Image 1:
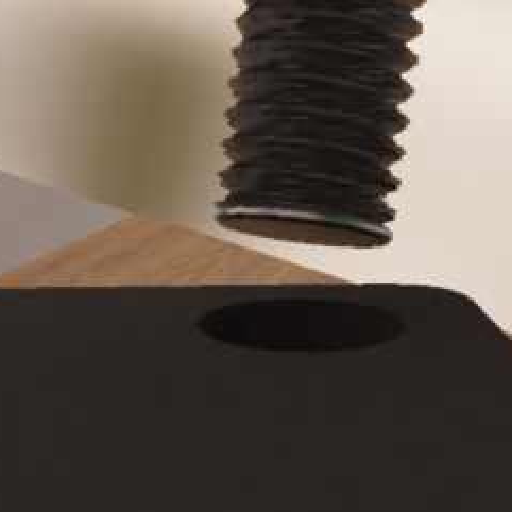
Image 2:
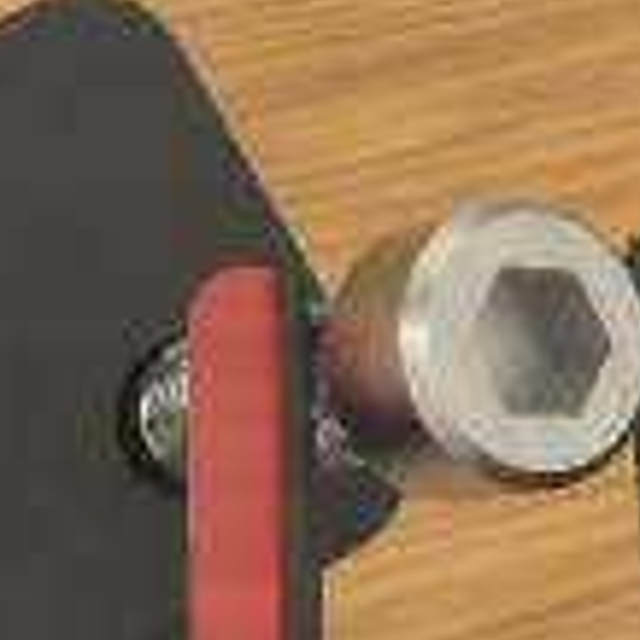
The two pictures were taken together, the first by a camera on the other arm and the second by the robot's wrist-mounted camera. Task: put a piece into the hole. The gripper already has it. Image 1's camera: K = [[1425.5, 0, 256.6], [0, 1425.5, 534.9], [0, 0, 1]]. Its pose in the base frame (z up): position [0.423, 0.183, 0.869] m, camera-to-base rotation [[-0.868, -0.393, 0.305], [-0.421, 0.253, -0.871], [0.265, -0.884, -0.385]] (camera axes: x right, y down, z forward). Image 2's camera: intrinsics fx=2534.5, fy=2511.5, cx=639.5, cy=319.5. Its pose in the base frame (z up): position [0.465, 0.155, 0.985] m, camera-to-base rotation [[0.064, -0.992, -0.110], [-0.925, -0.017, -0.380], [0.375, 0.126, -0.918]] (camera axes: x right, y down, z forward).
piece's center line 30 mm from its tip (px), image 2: (521, 345)
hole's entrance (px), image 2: (202, 418)
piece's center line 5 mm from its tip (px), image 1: (317, 115)
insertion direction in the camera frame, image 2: [-0.28, 0.12, 0.95]

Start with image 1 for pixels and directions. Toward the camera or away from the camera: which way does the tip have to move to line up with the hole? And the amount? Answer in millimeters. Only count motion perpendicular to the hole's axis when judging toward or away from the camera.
away, 0.2 mm
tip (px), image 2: (207, 413)

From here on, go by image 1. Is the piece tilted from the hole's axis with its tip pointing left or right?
left

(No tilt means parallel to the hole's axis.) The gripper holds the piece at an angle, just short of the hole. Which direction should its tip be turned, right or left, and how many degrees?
Right, 6 degrees
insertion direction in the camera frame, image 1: [0.00, 0.92, 0.39]
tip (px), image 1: (302, 234)
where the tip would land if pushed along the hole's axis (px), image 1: (300, 324)
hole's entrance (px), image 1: (301, 323)

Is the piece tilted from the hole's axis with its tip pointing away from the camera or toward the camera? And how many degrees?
toward, 18°

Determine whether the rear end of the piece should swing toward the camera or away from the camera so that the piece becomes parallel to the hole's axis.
toward
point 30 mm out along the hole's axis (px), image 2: (285, 360)
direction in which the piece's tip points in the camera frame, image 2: [-0.57, 0.12, 0.81]
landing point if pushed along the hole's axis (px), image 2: (198, 419)

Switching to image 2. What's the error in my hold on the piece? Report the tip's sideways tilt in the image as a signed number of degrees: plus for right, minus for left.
-19°

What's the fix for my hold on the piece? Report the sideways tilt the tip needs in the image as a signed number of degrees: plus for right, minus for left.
19°
